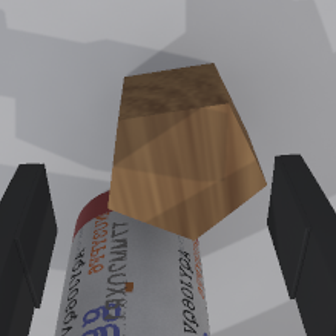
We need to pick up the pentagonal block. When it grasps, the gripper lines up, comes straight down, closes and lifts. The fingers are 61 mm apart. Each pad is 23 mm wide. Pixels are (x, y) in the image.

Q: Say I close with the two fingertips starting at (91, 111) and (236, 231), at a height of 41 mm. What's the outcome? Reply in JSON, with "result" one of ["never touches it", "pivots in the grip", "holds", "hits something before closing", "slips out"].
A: {"result": "never touches it"}
